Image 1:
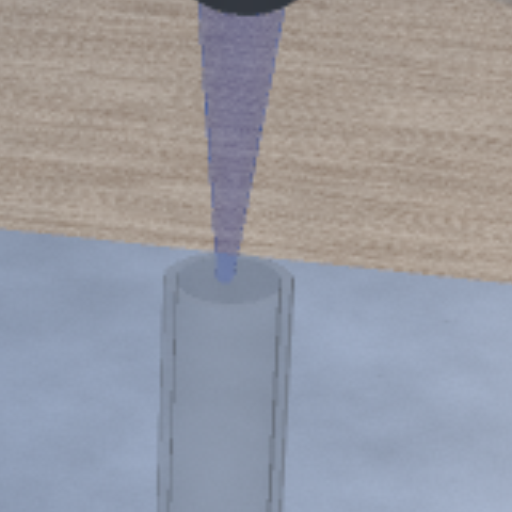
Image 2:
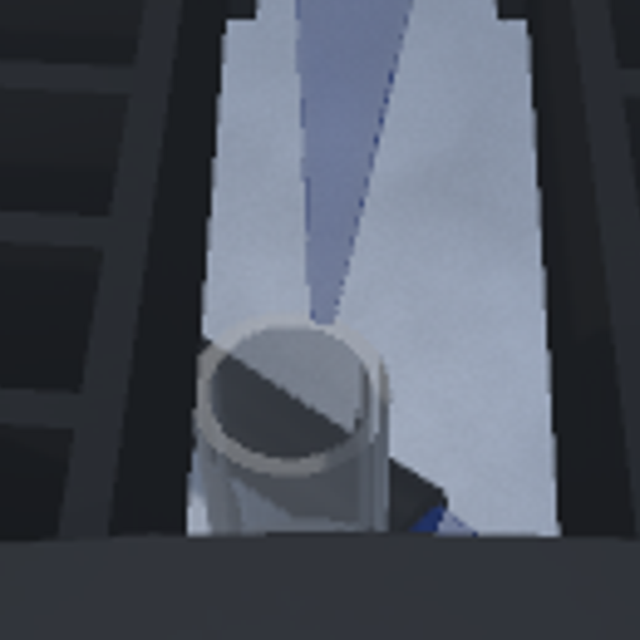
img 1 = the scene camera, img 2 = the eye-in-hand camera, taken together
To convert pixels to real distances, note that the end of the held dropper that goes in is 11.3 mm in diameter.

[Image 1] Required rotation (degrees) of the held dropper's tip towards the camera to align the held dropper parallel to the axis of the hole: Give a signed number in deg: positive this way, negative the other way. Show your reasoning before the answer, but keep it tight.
If it were straight, the held dropper would be seen about 65° from end-on
It's seen about 50° from end-on
Its top leans 65 - 50 = 15° closer to the camera, so its tip points farther from the camera
Answer: 15
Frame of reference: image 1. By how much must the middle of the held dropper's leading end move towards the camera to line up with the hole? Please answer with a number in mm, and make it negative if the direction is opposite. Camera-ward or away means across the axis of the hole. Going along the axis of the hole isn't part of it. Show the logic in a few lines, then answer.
Image 1: tip at (225, 277), hole at (228, 280)
Image 2: tip at (322, 316), hole at (290, 391)
Let g be the gap along the axis, d the offset away from image 1's camera, and s the offset to the right in image 1
s ≈ -0.5 mm
In image 1 it looks 0.3 mm out along the axis: 0.9 g + 0.43 d = 0.3
In image 2 it looks 7.0 mm out along the axis: 0.48 g - 0.8 d + 0.36 s = 7.0
Solving: g = 3.6 mm, d = -6.8 mm
Answer: -6.8
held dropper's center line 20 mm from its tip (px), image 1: (232, 158)
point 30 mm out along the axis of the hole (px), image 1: (237, 72)
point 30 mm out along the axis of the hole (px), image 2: (280, 214)
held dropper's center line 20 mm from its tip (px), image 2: (338, 155)
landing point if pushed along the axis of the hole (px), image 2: (323, 335)
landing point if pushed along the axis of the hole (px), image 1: (224, 302)
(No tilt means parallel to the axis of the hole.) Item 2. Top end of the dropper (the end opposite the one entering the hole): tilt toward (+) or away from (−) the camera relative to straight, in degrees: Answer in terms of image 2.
-14°
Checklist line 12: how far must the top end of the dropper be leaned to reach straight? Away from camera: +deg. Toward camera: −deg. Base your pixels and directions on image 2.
-14°
